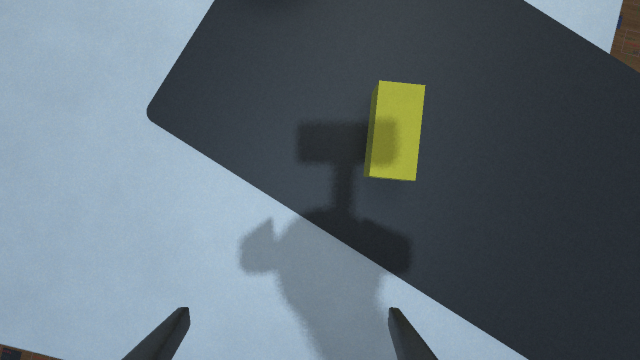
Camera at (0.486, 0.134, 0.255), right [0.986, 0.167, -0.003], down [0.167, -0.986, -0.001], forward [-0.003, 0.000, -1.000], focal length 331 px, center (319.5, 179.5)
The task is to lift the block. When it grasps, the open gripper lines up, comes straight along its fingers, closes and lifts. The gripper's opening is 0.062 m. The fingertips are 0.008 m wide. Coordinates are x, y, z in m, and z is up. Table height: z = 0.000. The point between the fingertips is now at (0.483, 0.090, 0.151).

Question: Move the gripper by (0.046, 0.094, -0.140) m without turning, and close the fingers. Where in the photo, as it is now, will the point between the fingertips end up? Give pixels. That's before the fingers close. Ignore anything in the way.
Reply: (391, 122)

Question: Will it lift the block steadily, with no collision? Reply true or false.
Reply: true

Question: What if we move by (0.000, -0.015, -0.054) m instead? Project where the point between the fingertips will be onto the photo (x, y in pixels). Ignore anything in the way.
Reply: (294, 300)

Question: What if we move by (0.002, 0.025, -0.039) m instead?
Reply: (311, 223)

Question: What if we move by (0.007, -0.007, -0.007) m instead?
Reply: (308, 330)

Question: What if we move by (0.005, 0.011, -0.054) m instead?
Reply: (313, 248)

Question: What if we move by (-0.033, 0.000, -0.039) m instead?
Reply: (223, 266)

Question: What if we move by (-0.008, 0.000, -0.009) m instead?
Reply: (268, 302)

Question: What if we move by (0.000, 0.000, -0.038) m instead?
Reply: (297, 279)
